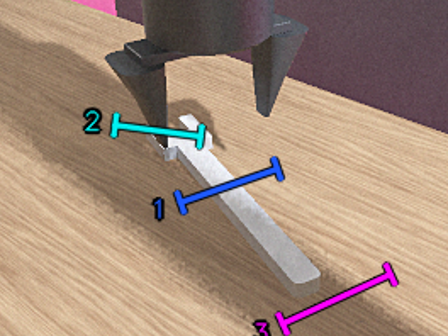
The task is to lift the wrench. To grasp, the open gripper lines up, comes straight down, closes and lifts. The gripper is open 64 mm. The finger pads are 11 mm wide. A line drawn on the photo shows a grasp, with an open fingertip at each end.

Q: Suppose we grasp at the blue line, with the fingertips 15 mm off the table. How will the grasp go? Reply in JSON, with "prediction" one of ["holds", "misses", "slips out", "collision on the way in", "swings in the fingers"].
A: {"prediction": "misses"}
